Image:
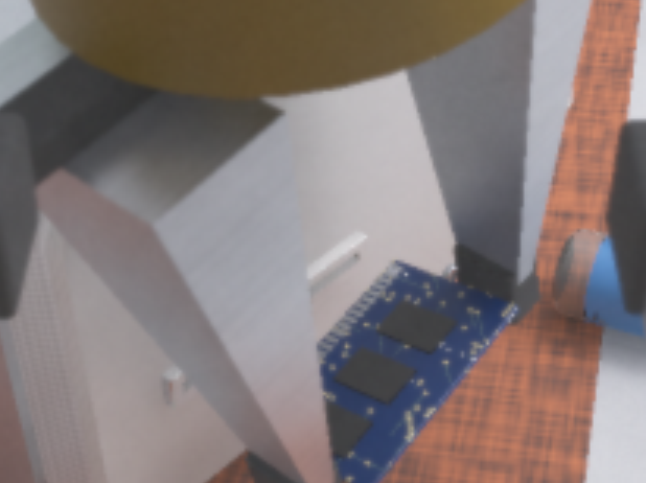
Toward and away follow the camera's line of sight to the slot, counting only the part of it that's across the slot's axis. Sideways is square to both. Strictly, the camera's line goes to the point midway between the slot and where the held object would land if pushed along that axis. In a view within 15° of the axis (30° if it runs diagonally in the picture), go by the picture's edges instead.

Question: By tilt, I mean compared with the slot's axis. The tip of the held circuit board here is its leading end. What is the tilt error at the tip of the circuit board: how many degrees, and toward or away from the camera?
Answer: 6° away from the camera

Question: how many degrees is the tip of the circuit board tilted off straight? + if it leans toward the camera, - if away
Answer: -6°

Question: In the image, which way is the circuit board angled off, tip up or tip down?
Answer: Tip down

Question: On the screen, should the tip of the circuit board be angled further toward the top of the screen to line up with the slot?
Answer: Yes

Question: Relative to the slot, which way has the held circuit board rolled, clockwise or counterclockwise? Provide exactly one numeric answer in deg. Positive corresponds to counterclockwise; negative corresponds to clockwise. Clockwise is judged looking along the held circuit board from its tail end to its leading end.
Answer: 10

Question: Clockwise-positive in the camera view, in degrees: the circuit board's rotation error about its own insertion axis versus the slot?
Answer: -10°

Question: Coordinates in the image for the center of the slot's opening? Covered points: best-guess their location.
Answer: (276, 318)

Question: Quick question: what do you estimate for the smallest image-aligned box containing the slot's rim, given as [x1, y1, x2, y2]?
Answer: [182, 251, 359, 393]

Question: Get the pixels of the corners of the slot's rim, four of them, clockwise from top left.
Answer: (182, 383), (359, 251), (359, 260), (183, 393)

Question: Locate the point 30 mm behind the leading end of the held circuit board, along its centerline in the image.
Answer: (435, 390)

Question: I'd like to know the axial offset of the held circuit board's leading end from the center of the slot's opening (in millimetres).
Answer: 11.4 mm

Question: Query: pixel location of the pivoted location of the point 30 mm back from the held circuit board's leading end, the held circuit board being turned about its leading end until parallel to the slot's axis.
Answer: (433, 412)

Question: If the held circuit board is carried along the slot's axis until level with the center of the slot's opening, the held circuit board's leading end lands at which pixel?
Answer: (282, 316)
